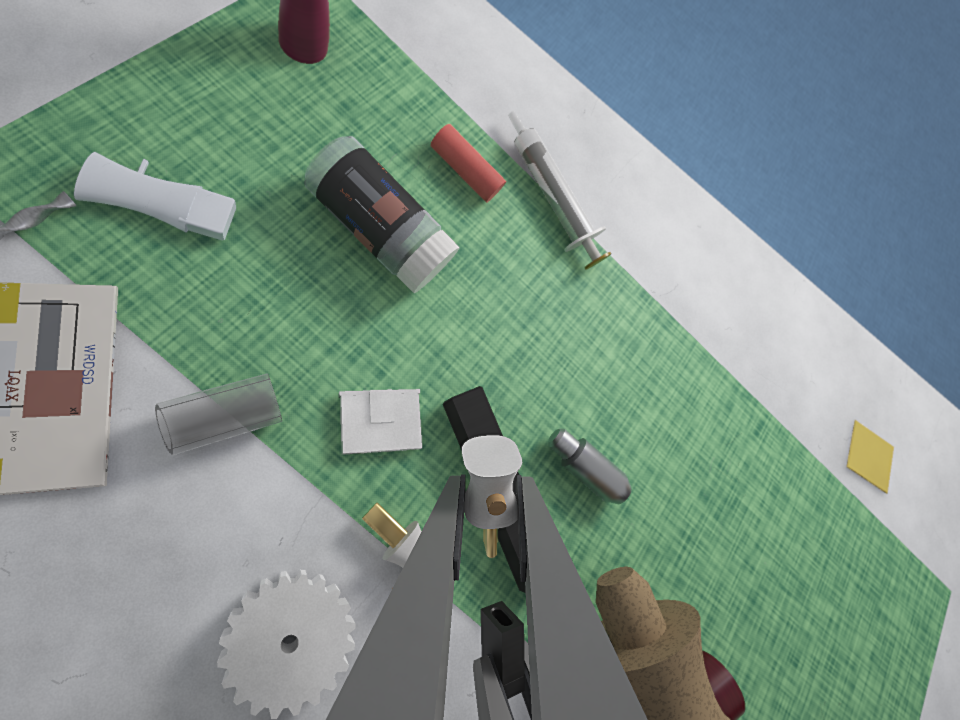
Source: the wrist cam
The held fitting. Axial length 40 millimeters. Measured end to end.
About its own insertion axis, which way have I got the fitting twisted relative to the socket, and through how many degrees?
Clockwise, through 20 degrees.

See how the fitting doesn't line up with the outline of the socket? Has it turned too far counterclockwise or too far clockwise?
clockwise

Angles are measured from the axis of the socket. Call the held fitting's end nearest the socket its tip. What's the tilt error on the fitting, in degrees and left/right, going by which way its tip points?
2° left

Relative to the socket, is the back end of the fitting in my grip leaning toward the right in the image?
Yes

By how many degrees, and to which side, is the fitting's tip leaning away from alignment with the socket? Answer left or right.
2 degrees, left

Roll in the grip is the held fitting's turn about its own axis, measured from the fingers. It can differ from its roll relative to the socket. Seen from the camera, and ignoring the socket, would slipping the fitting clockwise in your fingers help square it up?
Yes

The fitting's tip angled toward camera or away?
away

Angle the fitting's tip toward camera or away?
toward

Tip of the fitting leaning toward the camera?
No

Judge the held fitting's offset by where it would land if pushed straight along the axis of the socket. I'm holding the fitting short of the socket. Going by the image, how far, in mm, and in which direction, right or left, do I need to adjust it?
3.7 mm, right

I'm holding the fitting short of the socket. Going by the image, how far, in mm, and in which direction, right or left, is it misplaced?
3.7 mm, left

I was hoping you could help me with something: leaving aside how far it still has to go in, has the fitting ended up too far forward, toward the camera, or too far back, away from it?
back
